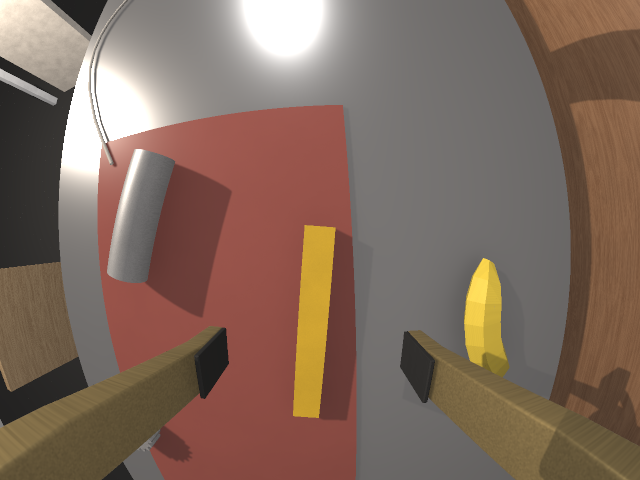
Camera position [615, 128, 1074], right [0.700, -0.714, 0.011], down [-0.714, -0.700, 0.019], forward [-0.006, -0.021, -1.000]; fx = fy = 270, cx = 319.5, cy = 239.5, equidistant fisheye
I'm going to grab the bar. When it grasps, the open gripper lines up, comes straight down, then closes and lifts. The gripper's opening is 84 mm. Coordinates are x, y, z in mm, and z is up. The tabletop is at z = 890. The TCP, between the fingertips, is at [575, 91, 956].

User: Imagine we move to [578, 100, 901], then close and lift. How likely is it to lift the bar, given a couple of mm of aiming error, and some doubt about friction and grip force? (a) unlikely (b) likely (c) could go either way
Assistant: c

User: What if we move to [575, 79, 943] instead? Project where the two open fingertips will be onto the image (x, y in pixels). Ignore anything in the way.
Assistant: [252, 351] and [408, 352]

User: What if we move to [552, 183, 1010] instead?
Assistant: [21, 250] and [163, 263]

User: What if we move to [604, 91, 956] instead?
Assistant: [265, 308] and [442, 307]
